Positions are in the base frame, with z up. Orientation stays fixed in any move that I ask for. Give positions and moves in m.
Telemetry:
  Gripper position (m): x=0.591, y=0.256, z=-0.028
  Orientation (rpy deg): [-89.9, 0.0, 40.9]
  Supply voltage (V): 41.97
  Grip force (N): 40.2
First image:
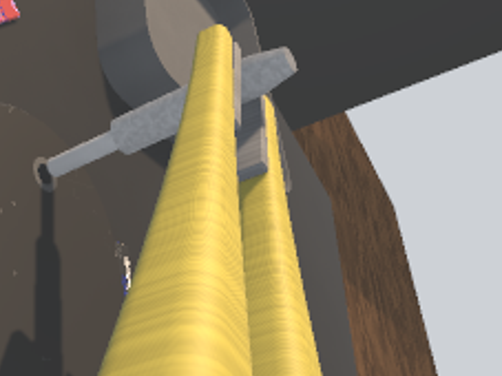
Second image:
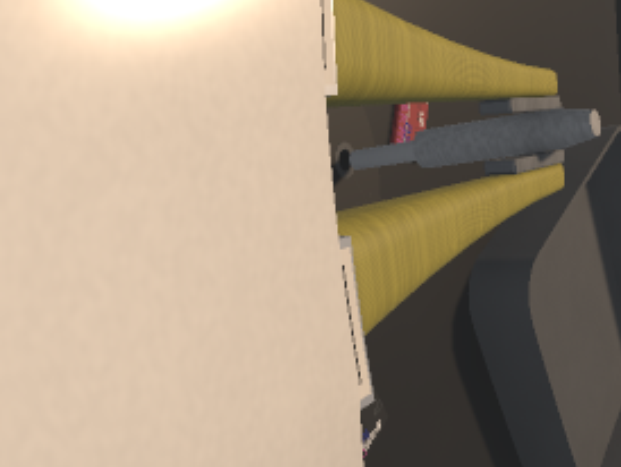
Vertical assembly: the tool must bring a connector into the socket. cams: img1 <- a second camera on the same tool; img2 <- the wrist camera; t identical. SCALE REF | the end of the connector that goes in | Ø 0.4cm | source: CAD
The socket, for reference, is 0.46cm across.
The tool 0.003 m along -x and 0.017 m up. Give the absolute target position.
x=0.588, y=0.256, z=-0.011

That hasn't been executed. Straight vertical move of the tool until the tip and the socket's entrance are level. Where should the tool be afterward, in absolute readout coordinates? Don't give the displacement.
x=0.591, y=0.256, z=-0.029
